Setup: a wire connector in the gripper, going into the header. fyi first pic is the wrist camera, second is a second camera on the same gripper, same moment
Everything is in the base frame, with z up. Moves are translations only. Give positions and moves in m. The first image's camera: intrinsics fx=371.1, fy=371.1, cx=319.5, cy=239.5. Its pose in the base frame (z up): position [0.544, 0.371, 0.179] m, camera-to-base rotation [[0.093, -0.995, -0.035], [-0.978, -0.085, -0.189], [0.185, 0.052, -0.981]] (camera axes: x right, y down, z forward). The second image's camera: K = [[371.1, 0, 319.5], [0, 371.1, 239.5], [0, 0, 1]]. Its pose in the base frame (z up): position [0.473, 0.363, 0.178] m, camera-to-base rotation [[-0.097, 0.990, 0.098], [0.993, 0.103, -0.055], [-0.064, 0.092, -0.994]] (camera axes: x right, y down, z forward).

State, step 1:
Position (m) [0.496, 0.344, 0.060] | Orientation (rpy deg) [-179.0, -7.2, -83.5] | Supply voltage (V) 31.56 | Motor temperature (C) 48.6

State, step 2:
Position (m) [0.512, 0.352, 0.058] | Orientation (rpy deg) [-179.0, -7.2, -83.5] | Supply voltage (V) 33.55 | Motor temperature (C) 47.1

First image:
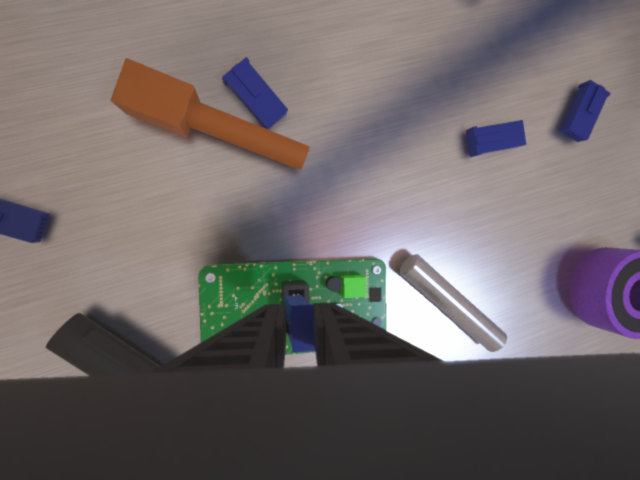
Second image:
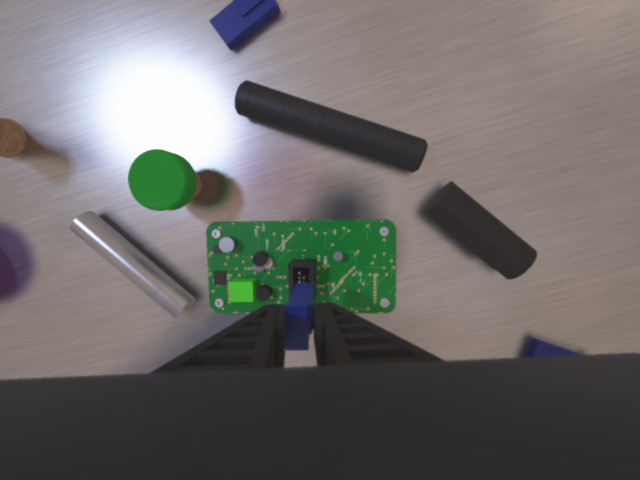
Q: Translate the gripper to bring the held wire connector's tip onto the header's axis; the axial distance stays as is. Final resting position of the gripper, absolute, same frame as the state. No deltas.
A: [0.510, 0.348, 0.058]
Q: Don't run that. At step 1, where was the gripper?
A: [0.496, 0.344, 0.060]
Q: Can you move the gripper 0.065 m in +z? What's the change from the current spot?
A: [0.000, 0.000, 0.065]
